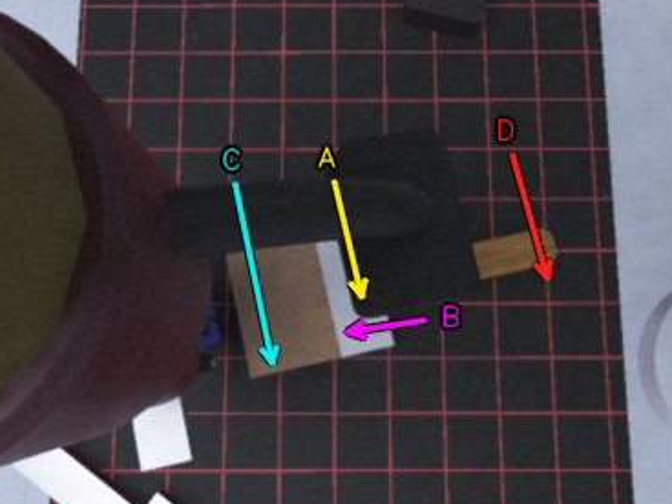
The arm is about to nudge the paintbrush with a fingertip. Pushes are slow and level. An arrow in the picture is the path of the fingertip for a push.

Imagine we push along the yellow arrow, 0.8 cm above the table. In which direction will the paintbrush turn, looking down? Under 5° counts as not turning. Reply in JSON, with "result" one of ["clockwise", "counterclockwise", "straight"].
{"result": "straight"}

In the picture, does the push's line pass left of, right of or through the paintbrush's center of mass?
Through it

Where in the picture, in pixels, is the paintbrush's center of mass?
[360, 289]

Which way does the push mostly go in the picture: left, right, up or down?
down

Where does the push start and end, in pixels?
From [334, 181] to [361, 296]
